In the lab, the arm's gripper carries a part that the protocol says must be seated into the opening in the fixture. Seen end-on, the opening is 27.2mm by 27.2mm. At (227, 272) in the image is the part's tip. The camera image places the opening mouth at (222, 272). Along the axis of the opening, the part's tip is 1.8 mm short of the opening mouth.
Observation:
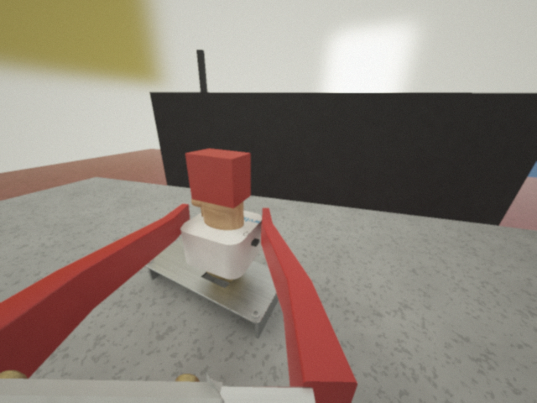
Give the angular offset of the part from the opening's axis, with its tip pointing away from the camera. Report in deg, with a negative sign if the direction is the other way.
0.6
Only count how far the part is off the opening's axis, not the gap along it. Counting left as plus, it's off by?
-4.2 mm
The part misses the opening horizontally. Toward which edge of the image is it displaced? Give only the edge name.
right
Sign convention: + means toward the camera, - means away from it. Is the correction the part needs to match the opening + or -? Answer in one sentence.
The correction is -.
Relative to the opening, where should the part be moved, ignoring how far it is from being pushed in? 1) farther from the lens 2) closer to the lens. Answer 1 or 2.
1
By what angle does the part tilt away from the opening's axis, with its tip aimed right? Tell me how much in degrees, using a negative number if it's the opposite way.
-0.1
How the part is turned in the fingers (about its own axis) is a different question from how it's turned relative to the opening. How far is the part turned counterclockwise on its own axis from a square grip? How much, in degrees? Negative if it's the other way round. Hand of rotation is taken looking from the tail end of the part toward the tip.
-22.8
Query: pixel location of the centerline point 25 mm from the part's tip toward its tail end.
(225, 250)
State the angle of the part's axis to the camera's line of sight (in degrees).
46.4
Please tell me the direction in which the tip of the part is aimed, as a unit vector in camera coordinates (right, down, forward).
[-0.04, 0.91, 0.40]
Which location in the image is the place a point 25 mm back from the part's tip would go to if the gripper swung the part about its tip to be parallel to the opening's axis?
(225, 250)
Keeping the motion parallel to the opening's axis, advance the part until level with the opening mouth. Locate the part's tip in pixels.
(227, 273)
